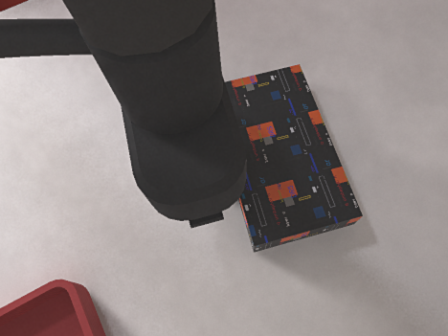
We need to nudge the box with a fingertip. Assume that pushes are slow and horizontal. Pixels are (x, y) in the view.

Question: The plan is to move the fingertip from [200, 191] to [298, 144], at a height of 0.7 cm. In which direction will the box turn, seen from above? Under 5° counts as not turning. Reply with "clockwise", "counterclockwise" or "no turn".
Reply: no turn
